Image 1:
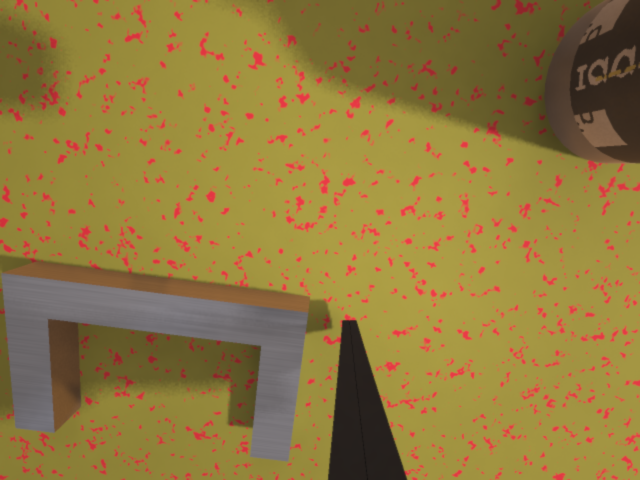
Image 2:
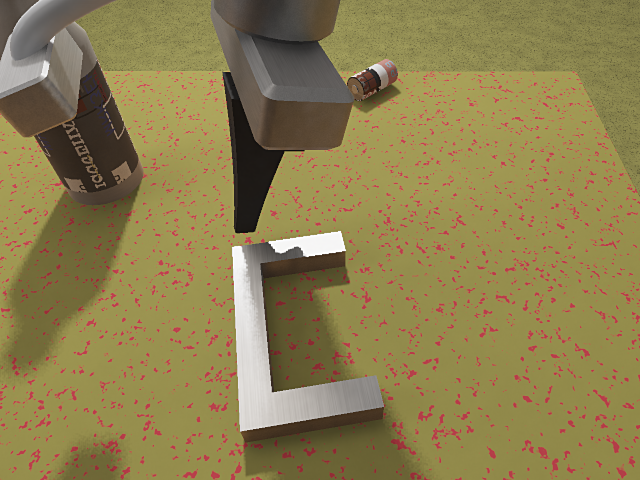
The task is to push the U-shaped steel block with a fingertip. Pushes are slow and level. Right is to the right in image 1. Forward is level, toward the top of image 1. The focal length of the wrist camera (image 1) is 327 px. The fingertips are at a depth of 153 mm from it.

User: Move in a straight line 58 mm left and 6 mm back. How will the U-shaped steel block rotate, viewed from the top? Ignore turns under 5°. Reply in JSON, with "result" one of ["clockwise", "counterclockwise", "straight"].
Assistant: {"result": "straight"}

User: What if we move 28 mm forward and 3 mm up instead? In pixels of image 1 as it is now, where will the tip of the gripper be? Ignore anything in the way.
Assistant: (351, 276)

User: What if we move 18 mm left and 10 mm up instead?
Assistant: (308, 341)

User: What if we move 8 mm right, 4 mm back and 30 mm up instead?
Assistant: (374, 378)

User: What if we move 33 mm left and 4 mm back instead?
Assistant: (278, 338)

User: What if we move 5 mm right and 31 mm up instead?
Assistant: (367, 371)
